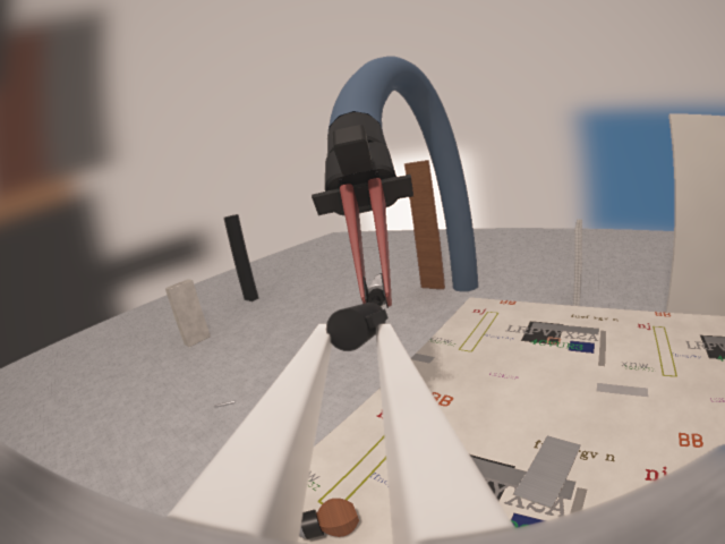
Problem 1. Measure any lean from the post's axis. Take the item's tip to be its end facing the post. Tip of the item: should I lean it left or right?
Left.

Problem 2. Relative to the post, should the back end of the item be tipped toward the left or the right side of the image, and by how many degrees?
Toward the right side, 7 degrees

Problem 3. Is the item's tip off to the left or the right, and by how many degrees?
The right, 7°

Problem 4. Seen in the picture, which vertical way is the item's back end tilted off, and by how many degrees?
Up, 7°
